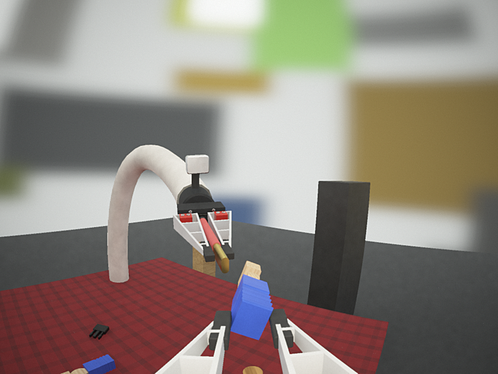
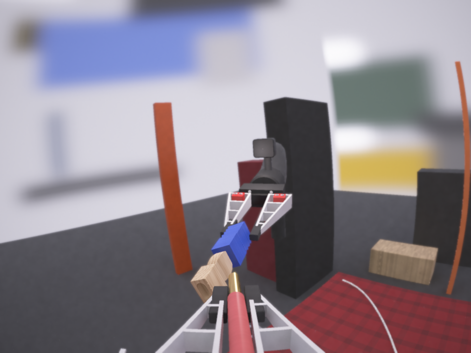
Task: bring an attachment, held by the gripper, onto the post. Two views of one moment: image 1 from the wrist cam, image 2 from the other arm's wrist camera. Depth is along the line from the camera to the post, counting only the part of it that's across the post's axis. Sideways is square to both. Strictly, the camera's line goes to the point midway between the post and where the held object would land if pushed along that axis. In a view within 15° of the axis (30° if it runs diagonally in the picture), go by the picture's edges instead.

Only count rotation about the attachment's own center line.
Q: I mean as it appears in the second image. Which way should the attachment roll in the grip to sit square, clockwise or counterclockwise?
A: clockwise
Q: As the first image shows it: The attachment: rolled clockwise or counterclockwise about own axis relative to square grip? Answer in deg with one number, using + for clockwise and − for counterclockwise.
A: +23
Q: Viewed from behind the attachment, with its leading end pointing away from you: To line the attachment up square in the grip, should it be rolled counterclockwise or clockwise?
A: counterclockwise
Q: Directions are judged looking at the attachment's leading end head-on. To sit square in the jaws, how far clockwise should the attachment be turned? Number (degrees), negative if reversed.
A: +23
